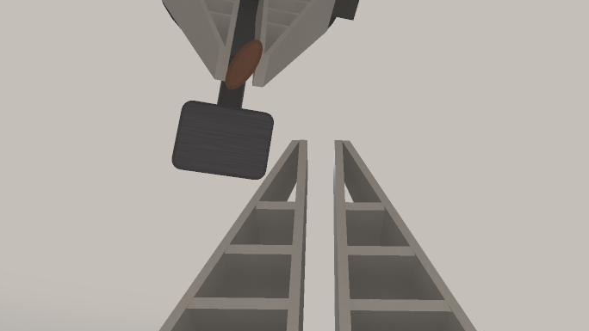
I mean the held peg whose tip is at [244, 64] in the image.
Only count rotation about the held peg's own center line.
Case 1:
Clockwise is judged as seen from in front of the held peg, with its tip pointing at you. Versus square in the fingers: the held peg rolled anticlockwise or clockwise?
Clockwise
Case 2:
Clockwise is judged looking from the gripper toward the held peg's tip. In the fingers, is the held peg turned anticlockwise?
Yes
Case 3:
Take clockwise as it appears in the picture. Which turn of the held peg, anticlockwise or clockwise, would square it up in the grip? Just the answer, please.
Anticlockwise
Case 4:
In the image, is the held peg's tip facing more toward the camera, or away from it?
Toward
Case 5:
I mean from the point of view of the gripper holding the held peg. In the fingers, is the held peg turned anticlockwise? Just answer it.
Yes
